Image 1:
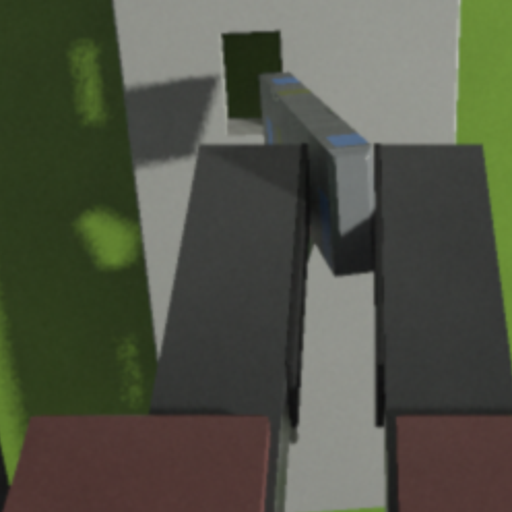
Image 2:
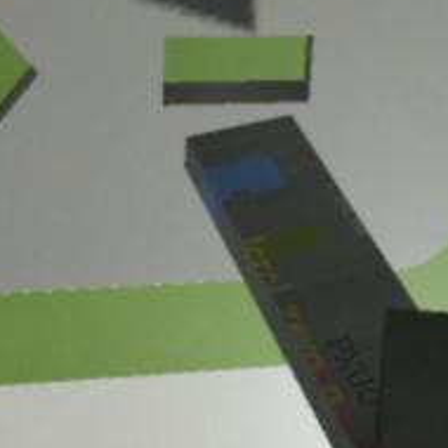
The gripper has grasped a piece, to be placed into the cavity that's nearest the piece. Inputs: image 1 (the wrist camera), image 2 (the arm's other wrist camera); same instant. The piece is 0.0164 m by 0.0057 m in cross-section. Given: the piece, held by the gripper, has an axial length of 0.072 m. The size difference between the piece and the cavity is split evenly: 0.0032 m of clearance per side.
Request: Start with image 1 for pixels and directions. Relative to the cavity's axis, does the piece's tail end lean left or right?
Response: Right
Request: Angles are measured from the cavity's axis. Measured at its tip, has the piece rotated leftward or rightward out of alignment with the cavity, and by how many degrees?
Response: Leftward, 6.9°
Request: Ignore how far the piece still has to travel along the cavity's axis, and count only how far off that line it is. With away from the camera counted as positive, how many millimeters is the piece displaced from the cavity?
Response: 0.8 mm
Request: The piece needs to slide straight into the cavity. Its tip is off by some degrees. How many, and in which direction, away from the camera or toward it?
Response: 17.6 degrees, away from the camera.
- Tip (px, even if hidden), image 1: (276, 115)
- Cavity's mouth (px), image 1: (253, 84)
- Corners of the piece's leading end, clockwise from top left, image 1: (263, 78), (284, 76), (289, 151), (269, 153)
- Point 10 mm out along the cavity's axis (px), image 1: (253, 107)
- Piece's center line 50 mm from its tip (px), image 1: (323, 174)
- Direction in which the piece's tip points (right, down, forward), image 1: [-0.22, -0.15, 0.97]
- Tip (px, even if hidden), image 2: (236, 136)
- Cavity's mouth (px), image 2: (238, 70)
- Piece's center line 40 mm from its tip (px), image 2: (353, 336)
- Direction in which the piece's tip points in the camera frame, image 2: [-0.46, -0.54, 0.70]
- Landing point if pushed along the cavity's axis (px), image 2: (230, 95)
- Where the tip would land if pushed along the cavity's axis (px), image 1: (275, 87)
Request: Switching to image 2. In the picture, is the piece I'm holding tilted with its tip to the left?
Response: Yes
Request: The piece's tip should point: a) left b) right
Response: b
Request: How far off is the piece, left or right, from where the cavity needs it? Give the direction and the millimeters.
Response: 1.7 mm left
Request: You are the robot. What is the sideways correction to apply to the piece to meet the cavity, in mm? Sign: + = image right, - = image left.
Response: +1.7 mm
